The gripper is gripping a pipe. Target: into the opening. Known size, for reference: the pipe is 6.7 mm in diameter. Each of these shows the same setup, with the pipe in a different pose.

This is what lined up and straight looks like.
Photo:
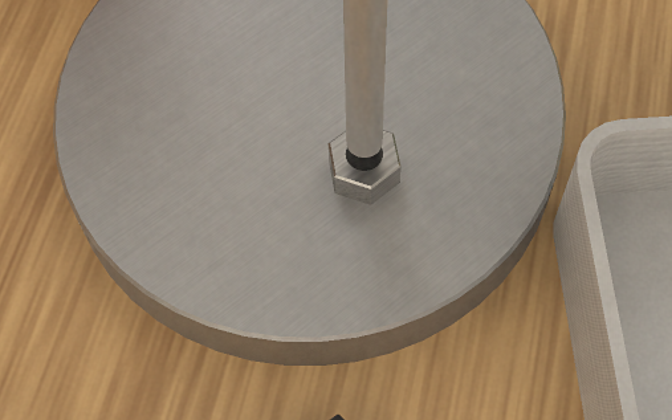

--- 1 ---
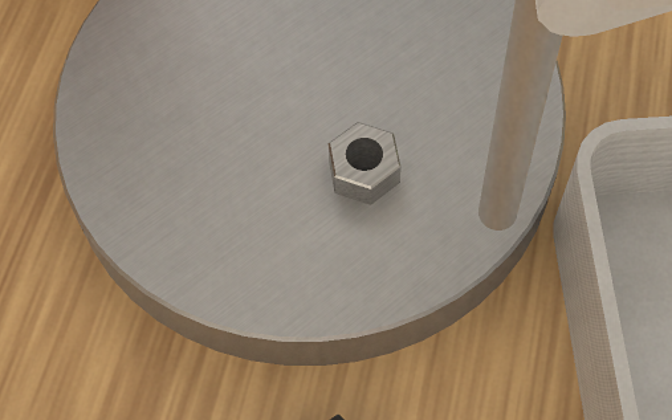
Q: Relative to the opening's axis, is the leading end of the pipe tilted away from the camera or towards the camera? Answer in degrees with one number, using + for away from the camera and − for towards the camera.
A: 2

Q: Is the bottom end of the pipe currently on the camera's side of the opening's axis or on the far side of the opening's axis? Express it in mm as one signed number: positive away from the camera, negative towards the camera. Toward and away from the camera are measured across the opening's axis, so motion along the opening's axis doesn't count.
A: -15
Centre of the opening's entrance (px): (364, 154)
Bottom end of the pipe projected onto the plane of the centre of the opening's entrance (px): (490, 240)

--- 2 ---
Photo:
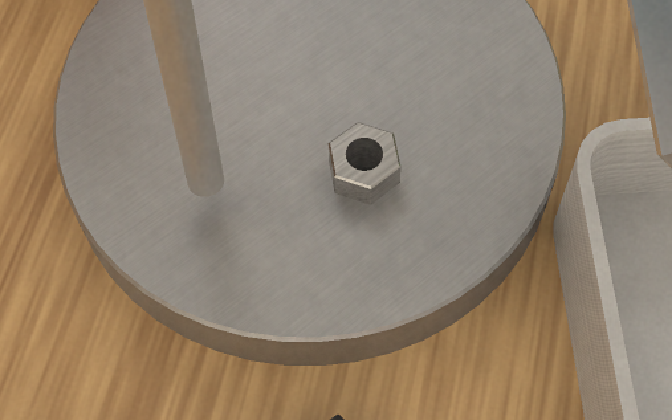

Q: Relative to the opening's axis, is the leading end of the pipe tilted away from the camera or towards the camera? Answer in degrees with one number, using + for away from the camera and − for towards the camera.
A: -3

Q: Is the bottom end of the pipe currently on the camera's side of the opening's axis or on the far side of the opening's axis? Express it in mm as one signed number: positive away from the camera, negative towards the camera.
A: -2
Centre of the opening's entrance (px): (364, 154)
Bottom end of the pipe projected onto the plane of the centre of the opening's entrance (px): (206, 183)
